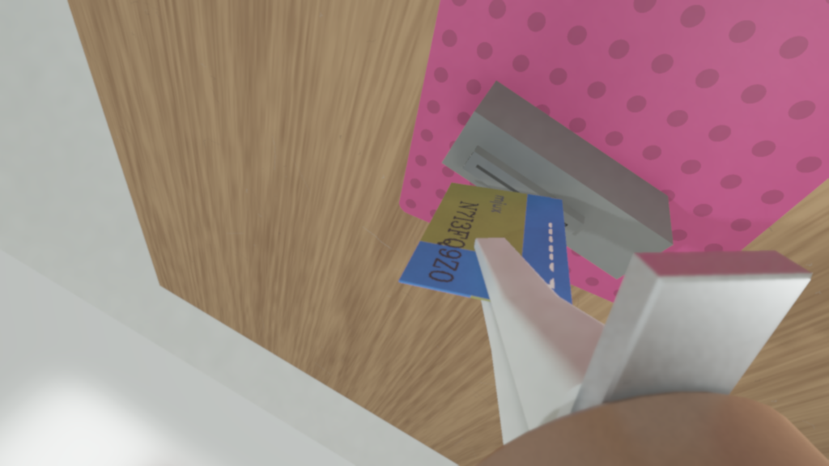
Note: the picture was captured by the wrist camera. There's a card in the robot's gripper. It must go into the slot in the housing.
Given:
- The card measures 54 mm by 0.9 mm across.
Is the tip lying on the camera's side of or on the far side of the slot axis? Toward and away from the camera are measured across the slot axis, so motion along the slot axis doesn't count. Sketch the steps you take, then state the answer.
Tip at (504, 191), slot at (521, 195)
Gap along the axis ≈ 5.2 mm
Pushed straight in, it lands at (507, 185)
Its miss has a component of 4.9 px towards the camera
Scale that way ≈ 1.65 px/mm
Offset = 4.9 / 1.65 = 3.0 mm
Answer: camera's side
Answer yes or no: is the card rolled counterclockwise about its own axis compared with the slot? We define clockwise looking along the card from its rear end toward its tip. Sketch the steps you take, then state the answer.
Across its tip, its midline runs from (454, 183) to (558, 199)
Matched to the slot, that would run from (461, 162) to (547, 219)
So it's rolled about 27° counterclockwise
Answer: yes
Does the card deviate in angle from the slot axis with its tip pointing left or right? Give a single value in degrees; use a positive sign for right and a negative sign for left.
-5
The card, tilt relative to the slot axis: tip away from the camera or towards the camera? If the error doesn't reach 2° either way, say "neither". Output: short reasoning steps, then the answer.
Tip at (504, 191)
50 mm back along its center line: (494, 241)
If it were straight, that would be at (476, 258)
The difference has a component of 19.4 px towards the camera
At about 1.8 px/mm, that's 19.4 / 1.8 = 10.8 mm
Its rear end leans asin(10.8 / 50) = 12° that way, so its tip points away from the camera
Answer: away
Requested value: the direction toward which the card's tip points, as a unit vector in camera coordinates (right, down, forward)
[0.28, -0.48, 0.83]
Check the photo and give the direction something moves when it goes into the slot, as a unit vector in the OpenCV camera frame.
[0.39, -0.62, 0.69]
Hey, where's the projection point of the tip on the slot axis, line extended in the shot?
(519, 201)
